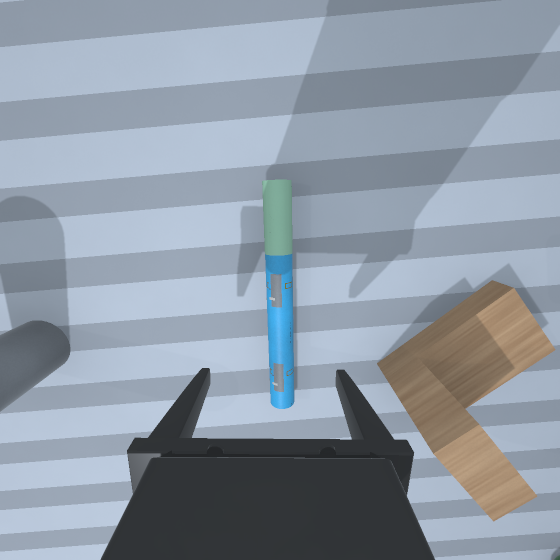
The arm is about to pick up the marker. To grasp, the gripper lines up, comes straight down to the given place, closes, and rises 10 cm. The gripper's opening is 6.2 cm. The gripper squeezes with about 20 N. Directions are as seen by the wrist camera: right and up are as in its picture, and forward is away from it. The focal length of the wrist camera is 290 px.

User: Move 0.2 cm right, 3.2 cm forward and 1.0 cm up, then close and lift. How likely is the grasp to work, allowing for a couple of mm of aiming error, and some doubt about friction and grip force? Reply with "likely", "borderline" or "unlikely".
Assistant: unlikely

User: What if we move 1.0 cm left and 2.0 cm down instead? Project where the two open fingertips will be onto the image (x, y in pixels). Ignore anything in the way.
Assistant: (190, 416) and (315, 417)

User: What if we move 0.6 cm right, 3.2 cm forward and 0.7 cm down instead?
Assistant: (232, 370) and (334, 371)
